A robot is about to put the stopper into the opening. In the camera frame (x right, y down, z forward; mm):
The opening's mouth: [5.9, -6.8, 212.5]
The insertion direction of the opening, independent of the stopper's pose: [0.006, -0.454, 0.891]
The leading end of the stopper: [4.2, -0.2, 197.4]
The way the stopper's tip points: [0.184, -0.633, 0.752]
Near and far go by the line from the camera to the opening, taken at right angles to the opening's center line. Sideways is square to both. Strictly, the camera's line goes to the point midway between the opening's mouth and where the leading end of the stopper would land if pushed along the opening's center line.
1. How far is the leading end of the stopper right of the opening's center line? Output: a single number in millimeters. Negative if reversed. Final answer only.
-1.6
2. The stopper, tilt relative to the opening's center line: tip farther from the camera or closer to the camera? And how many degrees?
closer, 13 degrees
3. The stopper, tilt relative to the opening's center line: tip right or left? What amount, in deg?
right, 11 degrees
